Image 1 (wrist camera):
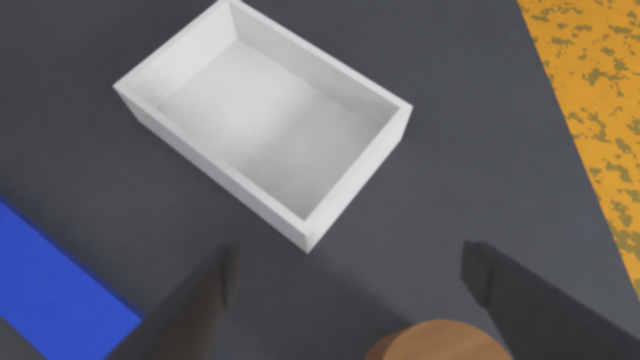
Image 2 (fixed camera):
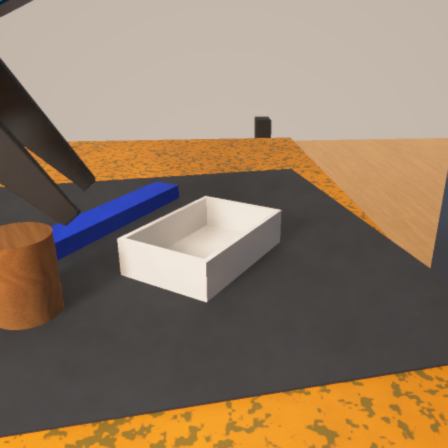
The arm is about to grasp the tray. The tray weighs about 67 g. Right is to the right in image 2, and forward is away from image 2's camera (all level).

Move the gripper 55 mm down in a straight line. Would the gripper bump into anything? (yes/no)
yes
